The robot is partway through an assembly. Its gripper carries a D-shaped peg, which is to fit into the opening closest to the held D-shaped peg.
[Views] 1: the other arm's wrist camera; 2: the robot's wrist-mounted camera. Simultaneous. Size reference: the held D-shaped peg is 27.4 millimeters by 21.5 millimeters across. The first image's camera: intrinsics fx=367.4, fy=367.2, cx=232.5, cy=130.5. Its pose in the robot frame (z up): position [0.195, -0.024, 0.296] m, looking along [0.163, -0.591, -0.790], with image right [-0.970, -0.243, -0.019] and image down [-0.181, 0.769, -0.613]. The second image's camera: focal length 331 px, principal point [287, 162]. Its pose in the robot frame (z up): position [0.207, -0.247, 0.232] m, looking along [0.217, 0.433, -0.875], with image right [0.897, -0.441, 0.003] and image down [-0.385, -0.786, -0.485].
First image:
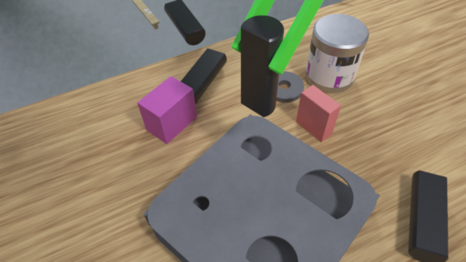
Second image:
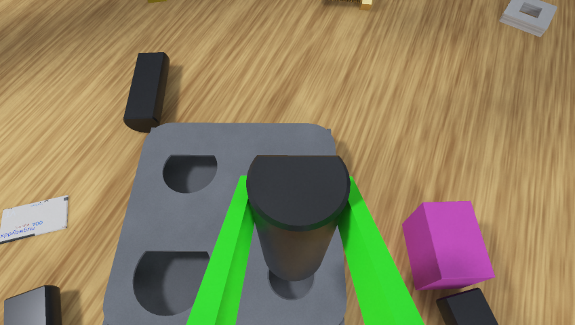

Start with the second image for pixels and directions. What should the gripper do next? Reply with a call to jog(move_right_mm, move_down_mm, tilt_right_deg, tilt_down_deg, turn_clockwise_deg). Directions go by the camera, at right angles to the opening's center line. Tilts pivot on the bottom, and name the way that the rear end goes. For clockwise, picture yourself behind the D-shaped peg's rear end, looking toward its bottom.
jog(-0.1, 0.0, 0, 0, 0)

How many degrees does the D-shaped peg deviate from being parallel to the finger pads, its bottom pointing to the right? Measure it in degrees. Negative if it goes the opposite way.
0
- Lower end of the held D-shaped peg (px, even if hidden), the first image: [258, 105]
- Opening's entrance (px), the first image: [255, 147]
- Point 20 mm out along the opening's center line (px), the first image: [256, 134]
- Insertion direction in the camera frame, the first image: [0.02, 0.61, 0.79]
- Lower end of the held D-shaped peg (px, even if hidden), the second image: [293, 250]
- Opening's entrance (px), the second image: [291, 274]
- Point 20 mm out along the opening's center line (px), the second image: [291, 267]
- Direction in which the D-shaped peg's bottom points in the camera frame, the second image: [0.00, 0.48, 0.87]
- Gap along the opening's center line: 57.5 mm
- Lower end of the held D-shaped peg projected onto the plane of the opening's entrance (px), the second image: [291, 274]
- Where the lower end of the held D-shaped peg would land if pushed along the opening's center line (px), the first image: [255, 147]
